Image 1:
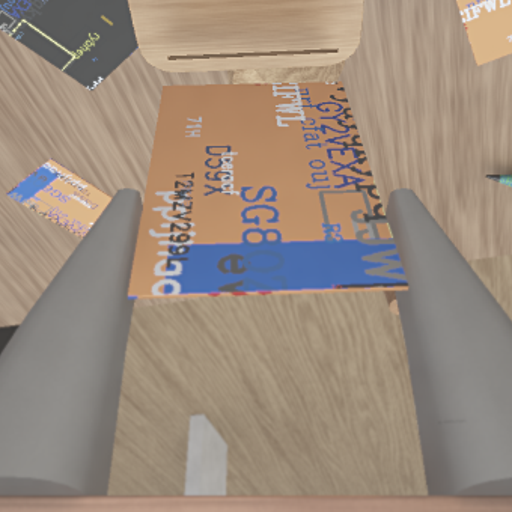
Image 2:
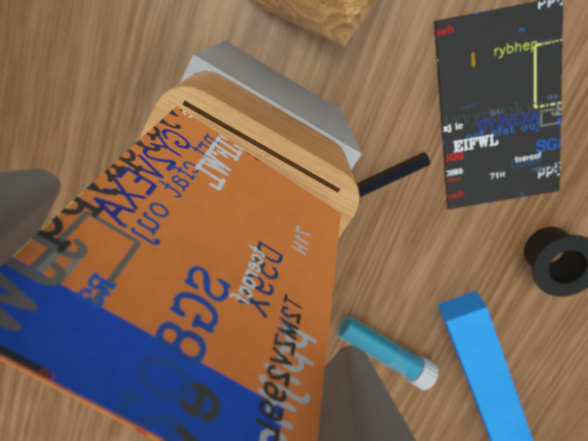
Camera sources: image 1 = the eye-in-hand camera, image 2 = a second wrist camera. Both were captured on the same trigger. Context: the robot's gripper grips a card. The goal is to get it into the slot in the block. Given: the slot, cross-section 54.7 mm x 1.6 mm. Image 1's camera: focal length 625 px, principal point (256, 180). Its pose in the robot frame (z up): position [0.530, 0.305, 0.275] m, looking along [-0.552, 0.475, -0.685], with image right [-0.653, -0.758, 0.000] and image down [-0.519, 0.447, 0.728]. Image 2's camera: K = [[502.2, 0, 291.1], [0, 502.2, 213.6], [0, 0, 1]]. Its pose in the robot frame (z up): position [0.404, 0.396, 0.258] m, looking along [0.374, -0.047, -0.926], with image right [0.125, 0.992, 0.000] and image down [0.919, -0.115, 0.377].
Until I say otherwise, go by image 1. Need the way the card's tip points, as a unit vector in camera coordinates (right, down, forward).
[-0.04, -0.59, 0.81]
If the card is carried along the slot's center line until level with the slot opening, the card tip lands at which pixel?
(252, 54)
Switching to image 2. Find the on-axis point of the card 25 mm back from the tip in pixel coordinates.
(240, 205)
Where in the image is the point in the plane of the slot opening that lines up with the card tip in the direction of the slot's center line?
(263, 147)
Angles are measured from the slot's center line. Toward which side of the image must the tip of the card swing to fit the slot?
Left
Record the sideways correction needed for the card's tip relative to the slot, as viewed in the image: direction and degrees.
Left, 8°
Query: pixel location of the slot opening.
(264, 148)
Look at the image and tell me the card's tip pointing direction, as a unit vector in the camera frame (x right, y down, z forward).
[0.14, -0.49, 0.86]
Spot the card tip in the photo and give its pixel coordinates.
(260, 162)
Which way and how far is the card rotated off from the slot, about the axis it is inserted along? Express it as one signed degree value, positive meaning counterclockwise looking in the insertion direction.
-3°
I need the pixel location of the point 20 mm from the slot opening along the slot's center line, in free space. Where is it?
(260, 167)
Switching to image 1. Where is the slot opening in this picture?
(252, 54)
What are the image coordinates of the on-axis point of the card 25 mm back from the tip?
(256, 127)
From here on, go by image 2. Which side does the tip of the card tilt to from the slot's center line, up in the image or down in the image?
Up
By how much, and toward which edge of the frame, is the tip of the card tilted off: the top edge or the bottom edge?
7° toward the top edge
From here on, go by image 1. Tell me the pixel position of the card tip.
(252, 84)
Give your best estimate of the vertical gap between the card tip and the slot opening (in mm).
15.6
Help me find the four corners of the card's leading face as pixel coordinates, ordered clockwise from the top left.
(167, 85), (337, 81), (336, 84), (168, 87)
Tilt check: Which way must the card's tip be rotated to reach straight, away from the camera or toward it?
The tip must be rotated 11° toward the camera.
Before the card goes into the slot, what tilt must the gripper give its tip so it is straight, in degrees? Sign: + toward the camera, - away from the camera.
+11°
